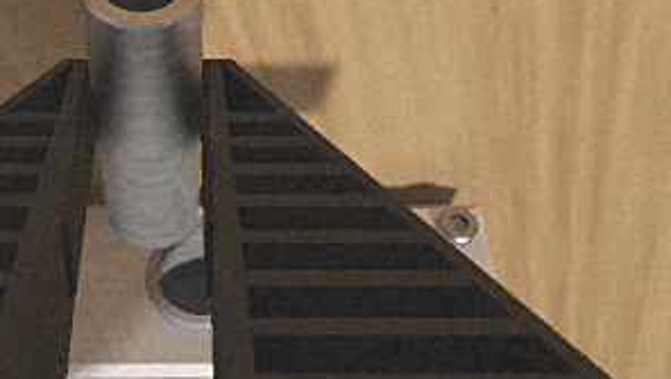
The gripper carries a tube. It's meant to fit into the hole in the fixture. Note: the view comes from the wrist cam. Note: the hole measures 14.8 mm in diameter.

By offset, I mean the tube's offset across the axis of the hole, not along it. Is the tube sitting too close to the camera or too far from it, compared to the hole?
Too close

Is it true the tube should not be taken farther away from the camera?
No

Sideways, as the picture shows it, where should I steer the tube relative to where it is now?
Further right

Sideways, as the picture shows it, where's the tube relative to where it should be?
Too far left

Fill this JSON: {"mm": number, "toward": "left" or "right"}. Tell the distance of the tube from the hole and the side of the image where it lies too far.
{"mm": 7, "toward": "left"}
